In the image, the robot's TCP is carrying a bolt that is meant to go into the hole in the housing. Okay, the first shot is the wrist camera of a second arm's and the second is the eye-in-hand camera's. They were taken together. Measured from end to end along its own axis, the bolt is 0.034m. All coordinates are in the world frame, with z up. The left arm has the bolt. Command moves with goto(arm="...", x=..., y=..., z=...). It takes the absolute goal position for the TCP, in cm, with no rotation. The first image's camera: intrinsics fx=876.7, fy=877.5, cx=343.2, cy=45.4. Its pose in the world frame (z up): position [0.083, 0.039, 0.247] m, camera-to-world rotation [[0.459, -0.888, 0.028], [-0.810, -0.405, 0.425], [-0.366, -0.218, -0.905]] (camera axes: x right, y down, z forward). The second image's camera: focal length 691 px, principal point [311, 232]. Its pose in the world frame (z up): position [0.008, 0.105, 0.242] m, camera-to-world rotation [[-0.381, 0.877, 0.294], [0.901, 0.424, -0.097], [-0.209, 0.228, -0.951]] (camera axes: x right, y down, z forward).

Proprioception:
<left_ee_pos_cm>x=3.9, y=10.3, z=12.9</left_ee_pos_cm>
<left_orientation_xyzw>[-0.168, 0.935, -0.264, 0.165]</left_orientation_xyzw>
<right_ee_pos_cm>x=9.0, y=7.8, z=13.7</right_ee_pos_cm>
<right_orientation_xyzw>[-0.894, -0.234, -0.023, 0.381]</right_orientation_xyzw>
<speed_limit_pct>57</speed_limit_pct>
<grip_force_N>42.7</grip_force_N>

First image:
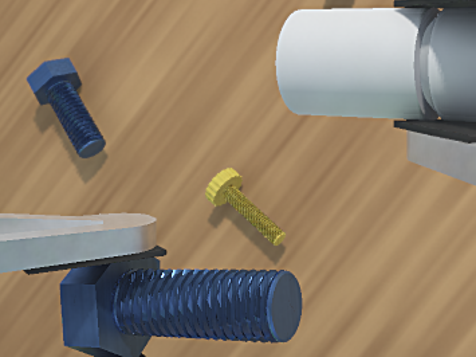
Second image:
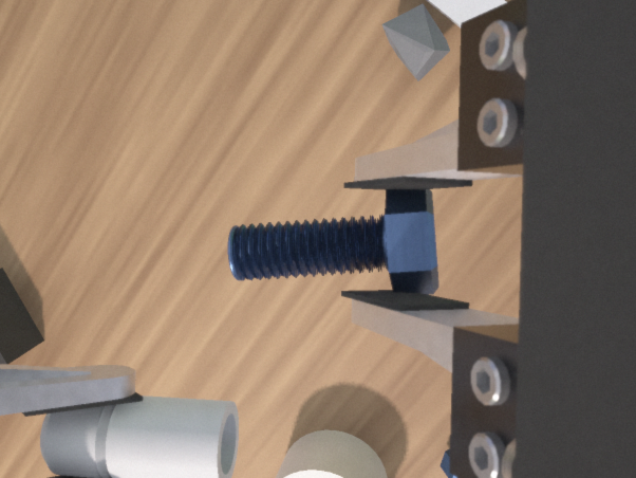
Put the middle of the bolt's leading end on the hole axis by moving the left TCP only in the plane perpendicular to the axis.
goto(arm="left", x=7.0, y=11.7, z=13.4)
